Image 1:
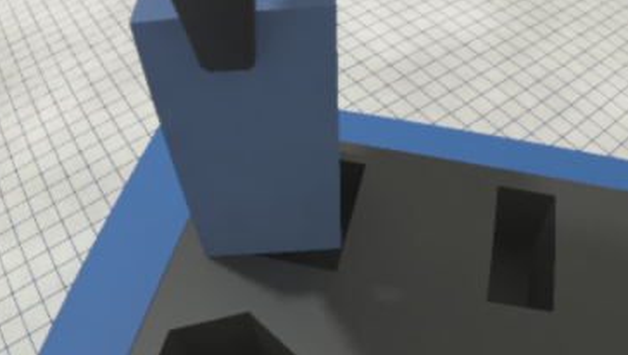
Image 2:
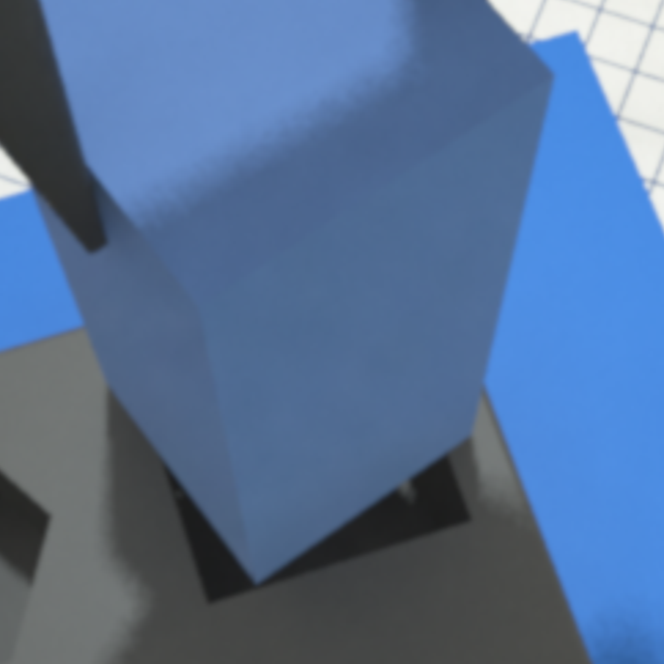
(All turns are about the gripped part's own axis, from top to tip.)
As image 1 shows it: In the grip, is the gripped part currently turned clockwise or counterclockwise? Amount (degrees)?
3° counterclockwise
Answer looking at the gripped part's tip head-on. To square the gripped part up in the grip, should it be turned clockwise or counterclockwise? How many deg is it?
3° counterclockwise
